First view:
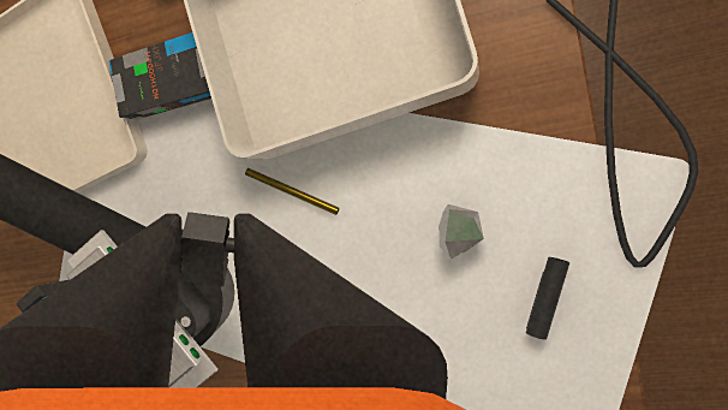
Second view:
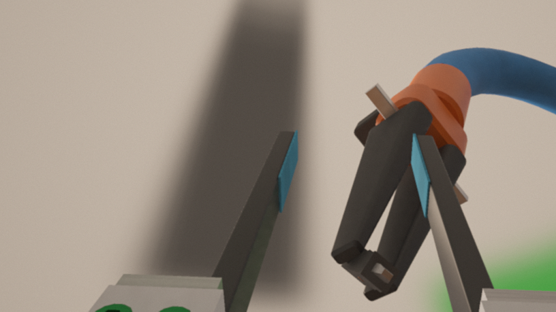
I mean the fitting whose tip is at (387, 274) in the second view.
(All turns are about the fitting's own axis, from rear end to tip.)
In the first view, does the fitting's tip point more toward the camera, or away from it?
away
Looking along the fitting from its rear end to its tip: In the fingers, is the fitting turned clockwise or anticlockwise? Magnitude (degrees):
10.1 degrees clockwise
